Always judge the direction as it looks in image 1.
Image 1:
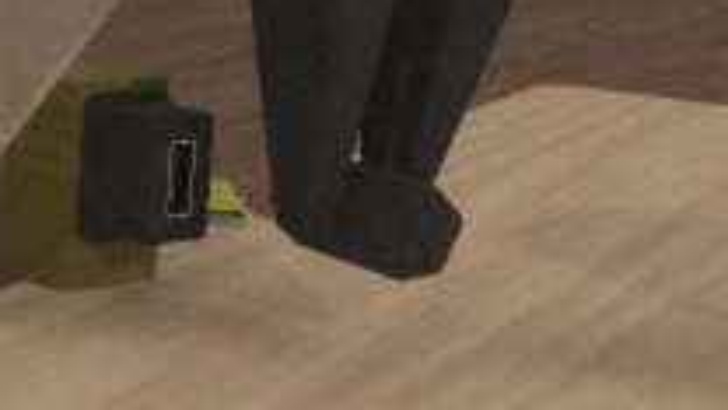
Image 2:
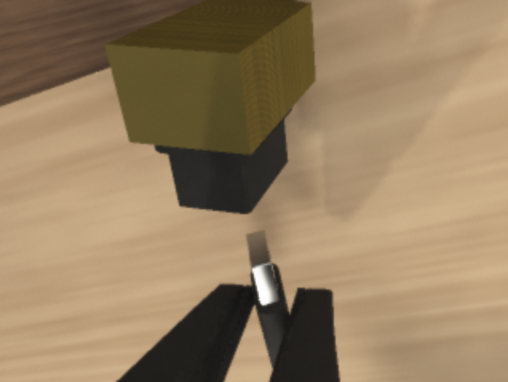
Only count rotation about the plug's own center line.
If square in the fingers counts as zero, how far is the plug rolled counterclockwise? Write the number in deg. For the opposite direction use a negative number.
-22

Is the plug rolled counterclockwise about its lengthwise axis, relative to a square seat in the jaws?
no
